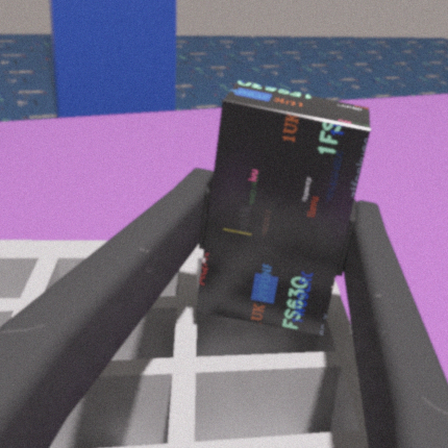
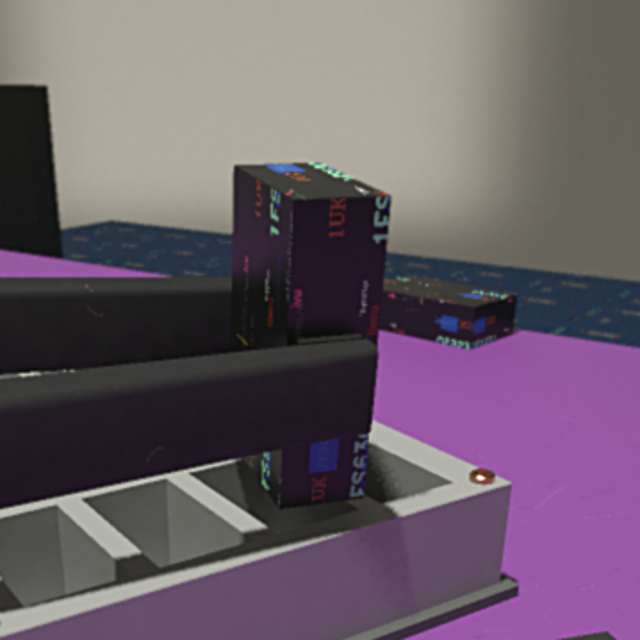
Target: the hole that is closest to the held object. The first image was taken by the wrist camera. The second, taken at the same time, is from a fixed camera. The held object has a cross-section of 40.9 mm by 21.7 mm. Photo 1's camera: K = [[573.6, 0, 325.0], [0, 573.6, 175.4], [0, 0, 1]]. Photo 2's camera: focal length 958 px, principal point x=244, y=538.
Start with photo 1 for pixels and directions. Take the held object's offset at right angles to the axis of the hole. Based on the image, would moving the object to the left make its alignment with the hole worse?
Yes

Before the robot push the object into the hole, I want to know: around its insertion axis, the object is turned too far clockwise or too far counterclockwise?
Too far clockwise

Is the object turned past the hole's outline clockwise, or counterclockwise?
clockwise

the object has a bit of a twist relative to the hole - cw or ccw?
cw

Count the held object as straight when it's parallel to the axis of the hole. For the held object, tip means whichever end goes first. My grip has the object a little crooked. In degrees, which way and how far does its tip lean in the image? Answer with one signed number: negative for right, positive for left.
4°

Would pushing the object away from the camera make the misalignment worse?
Yes
